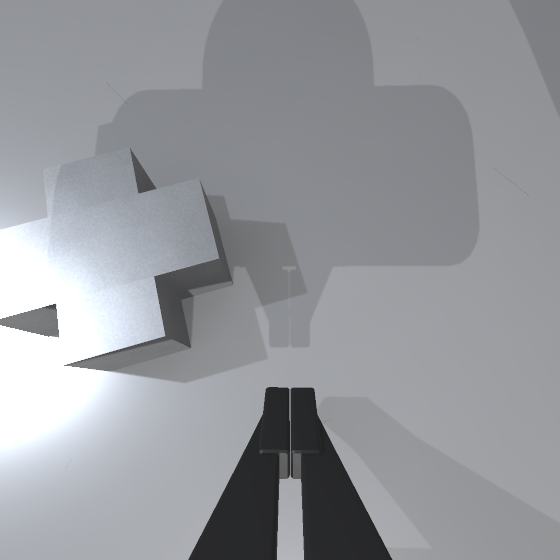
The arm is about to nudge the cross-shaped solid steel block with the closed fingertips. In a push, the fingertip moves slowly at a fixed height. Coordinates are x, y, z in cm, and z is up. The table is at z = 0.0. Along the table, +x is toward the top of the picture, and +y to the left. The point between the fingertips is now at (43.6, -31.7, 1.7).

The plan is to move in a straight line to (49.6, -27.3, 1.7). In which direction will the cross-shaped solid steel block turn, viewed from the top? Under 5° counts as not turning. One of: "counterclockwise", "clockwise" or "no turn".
counterclockwise
